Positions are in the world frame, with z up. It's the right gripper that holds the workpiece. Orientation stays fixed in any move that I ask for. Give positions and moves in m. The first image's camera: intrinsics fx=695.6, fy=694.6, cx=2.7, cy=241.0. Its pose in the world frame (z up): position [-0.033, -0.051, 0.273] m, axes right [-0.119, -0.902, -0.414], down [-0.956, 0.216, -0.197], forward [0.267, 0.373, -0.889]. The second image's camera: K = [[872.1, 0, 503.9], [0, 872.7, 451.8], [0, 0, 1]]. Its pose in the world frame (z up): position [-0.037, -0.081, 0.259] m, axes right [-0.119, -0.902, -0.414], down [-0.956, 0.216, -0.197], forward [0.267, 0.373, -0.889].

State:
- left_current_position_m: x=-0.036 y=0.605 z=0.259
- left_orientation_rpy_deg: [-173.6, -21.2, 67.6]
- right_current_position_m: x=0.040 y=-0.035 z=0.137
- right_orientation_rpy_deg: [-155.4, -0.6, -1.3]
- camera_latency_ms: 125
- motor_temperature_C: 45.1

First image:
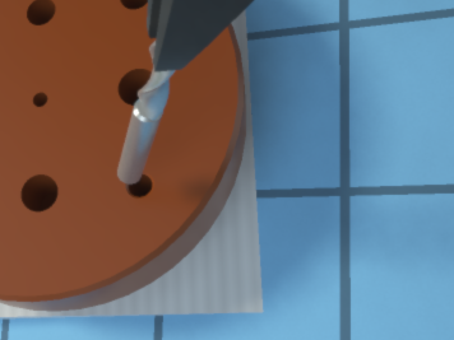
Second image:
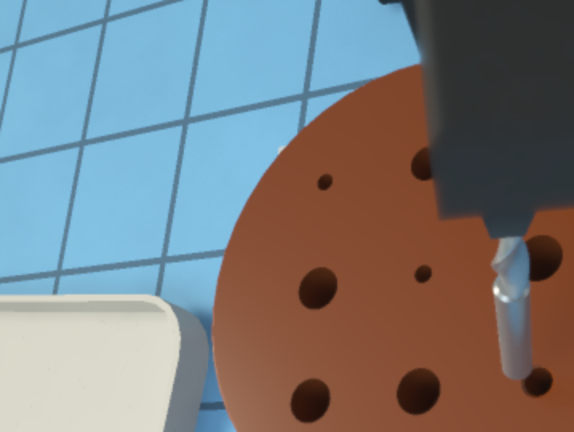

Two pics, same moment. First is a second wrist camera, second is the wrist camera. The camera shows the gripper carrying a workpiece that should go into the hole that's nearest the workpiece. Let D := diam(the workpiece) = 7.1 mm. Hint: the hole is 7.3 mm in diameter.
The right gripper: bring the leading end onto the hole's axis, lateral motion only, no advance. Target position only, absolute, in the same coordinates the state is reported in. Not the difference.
x=0.040 y=-0.036 z=0.137
